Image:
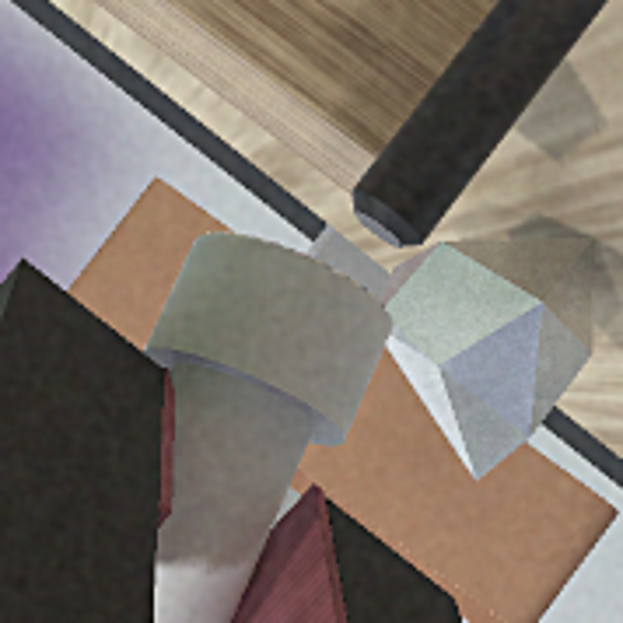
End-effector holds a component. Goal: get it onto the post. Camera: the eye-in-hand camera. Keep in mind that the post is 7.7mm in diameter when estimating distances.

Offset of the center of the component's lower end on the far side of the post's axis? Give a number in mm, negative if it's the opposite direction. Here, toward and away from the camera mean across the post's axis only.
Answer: -20.2
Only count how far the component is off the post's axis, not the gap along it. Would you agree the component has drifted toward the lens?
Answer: Yes
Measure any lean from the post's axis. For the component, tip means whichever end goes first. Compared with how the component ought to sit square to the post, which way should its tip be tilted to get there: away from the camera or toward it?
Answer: Toward it
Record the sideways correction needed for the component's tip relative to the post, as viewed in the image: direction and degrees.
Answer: Right, 13.2°
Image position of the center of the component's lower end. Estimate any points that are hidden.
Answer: [293, 282]
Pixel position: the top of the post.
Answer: [377, 229]
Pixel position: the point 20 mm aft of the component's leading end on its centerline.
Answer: [184, 529]
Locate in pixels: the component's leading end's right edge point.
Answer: [392, 327]
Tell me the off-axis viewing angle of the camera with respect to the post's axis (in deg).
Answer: 78.6 deg
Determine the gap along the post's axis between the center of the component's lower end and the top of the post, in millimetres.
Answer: 11.0 mm
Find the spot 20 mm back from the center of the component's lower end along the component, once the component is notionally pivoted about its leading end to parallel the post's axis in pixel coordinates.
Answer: [128, 498]
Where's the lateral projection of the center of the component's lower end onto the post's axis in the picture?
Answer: [300, 330]
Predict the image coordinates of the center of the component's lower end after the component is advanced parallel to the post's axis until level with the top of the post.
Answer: [383, 165]
